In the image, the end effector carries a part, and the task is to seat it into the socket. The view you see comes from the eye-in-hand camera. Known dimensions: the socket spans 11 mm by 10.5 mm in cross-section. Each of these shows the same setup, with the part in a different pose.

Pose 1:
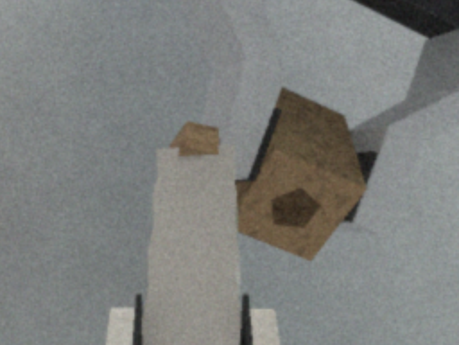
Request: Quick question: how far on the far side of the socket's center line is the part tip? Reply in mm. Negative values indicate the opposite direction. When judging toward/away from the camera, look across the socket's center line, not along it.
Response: -21.3
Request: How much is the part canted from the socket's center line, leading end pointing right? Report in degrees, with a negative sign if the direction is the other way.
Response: 1.8
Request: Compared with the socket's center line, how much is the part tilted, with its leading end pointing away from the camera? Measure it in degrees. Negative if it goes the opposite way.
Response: -0.9
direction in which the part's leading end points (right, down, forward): [0.07, -0.67, 0.74]

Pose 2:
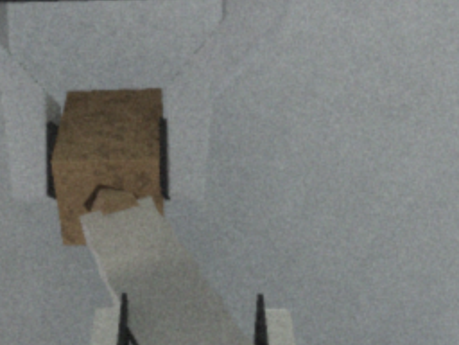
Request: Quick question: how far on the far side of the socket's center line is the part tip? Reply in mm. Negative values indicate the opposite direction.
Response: -1.7
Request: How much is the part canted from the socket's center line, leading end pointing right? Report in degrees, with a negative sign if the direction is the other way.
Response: -12.7
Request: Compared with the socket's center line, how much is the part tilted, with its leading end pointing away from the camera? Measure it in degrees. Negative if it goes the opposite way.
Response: 16.5
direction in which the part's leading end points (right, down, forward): [-0.21, -0.42, 0.88]

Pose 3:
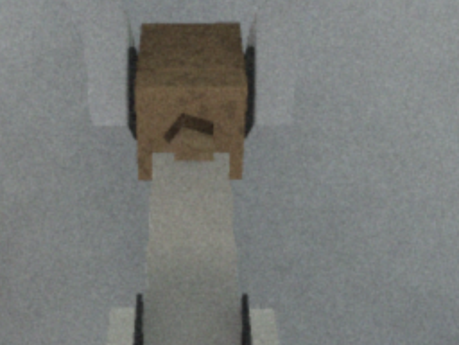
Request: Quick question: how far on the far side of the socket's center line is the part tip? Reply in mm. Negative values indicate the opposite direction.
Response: 0.0
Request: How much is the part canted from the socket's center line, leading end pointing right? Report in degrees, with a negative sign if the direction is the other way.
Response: 0.0
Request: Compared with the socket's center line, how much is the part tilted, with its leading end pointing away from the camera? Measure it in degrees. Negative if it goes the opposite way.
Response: 0.0
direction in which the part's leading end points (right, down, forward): [0.05, -0.64, 0.76]

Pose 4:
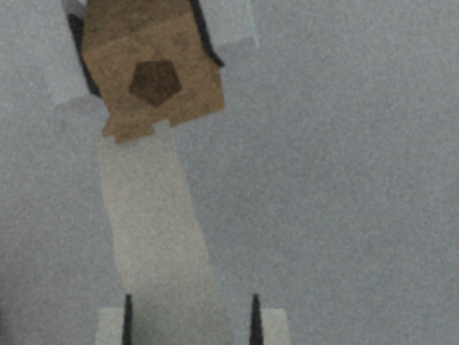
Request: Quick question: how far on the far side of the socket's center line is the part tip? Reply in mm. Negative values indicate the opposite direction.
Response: 5.2
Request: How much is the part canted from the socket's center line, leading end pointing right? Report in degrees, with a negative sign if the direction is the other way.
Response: -8.8
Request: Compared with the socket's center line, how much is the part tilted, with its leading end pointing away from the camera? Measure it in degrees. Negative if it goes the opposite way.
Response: -6.0
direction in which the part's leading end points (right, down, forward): [-0.16, -0.73, 0.66]
